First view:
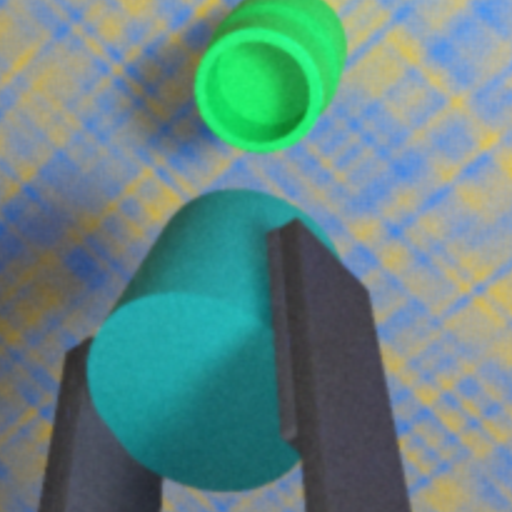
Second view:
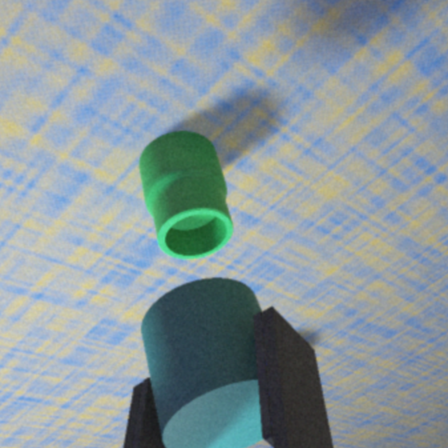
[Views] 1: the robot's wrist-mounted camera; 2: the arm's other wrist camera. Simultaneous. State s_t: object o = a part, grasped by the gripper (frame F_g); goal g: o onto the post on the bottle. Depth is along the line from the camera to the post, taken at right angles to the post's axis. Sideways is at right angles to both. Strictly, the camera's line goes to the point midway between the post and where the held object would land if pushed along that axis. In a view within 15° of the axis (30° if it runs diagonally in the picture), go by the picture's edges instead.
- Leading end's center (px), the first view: (249, 275)
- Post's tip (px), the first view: (256, 92)
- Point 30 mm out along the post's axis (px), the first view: (227, 143)
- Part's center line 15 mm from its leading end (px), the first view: (225, 330)
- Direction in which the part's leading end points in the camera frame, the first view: [0.27, -0.31, 0.91]
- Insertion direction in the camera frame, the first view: [0.22, -0.22, 0.95]
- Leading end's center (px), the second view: (200, 318)
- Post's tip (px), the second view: (196, 235)
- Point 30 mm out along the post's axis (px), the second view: (214, 310)
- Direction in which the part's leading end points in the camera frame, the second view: [-0.27, -0.63, 0.73]
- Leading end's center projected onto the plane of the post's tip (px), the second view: (174, 203)
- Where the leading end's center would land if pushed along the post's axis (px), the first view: (286, 177)
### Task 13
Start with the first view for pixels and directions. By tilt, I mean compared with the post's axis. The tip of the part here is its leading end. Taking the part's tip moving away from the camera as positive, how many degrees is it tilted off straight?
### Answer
-6°
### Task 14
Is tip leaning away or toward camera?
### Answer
toward
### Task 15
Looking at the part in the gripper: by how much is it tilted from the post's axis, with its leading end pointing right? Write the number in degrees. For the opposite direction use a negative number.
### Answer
+1
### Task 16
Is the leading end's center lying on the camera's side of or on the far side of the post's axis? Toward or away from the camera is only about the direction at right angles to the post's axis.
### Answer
Far side
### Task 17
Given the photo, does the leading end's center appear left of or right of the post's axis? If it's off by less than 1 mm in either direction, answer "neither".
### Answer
Right
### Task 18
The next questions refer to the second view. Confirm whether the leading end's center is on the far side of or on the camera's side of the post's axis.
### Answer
Camera's side
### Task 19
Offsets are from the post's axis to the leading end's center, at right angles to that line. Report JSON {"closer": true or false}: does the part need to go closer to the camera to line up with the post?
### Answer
{"closer": false}
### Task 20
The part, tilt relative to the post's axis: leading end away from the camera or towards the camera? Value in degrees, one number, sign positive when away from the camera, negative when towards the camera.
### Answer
+5
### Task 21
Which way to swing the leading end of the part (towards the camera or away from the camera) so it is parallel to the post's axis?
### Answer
Towards
